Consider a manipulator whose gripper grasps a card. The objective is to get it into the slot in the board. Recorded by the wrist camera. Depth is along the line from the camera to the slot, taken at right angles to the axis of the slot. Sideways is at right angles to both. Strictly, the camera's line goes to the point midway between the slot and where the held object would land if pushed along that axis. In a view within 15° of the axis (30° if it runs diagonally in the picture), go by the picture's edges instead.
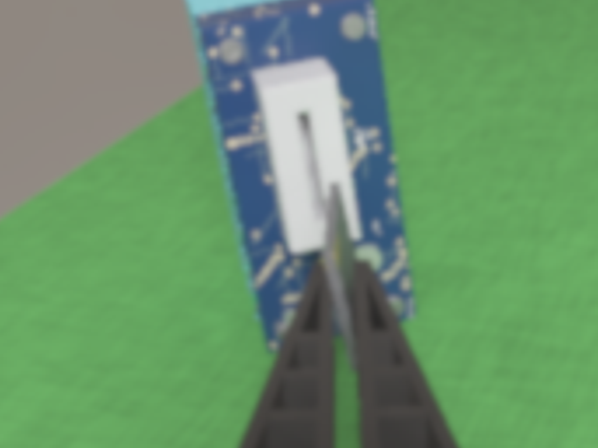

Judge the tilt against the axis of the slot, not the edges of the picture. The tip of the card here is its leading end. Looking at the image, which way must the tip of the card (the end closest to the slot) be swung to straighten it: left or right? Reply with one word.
left
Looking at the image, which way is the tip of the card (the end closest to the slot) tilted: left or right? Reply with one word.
right
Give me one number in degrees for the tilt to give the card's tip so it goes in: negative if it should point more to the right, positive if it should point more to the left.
+12.4°
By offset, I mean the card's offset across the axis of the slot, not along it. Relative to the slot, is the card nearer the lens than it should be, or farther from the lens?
Farther
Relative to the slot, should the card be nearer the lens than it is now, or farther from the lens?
Nearer
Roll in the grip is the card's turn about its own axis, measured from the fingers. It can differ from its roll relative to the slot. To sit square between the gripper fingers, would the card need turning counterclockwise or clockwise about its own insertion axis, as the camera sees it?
Clockwise
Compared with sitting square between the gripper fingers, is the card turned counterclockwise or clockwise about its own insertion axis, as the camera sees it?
Counterclockwise
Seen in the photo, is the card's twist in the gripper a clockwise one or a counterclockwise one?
It's a counterclockwise twist.
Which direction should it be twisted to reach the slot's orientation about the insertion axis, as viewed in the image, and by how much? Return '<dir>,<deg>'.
clockwise,3.6
